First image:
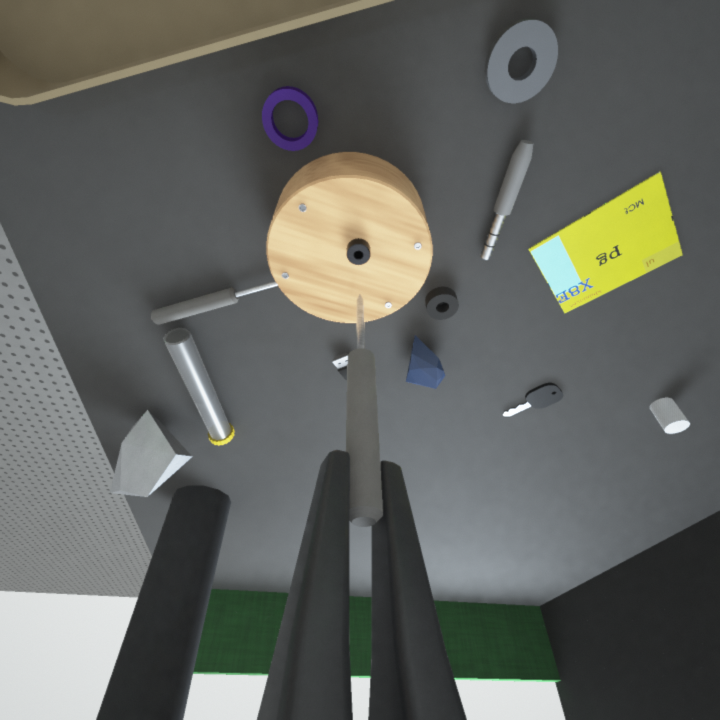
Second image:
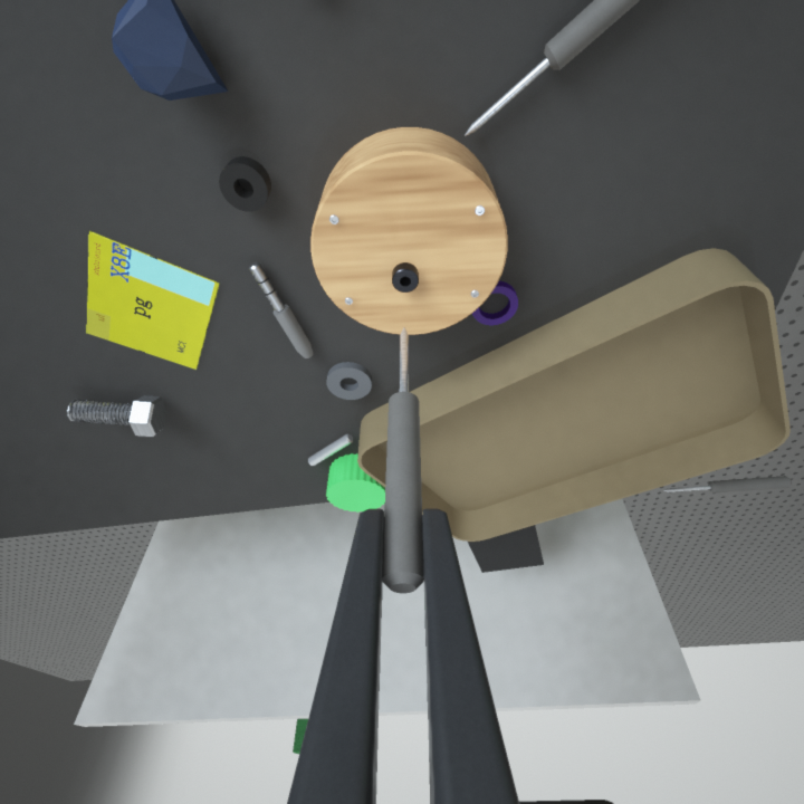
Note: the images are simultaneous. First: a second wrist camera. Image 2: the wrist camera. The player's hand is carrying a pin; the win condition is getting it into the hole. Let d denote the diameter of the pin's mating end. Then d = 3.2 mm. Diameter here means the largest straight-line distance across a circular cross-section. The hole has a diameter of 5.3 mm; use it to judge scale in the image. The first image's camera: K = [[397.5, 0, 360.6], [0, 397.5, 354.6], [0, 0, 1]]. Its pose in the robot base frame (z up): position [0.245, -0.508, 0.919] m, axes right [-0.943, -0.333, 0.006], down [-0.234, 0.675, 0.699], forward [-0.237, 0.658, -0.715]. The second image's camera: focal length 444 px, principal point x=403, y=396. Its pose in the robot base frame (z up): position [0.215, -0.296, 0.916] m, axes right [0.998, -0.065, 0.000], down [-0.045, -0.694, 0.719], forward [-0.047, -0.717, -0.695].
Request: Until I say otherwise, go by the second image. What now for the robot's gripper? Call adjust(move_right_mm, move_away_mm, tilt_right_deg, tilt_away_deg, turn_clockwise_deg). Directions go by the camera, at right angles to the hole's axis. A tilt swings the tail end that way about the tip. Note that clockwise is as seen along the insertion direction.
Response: adjust(0.5, -0.3, 0, 0, 0)
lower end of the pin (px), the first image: x=359, y=294
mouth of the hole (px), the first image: x=358, y=255
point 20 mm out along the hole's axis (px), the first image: x=358, y=276
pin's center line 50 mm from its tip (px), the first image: x=361, y=374
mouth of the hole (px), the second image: x=405, y=281
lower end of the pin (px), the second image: x=404, y=327
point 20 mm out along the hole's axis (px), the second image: x=405, y=306
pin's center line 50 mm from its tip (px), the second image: x=403, y=420
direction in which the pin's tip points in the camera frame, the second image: [0.00, -0.72, 0.69]
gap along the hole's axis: 34.4 mm
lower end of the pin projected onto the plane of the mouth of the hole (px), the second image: x=404, y=282
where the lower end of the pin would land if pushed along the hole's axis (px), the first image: x=359, y=255
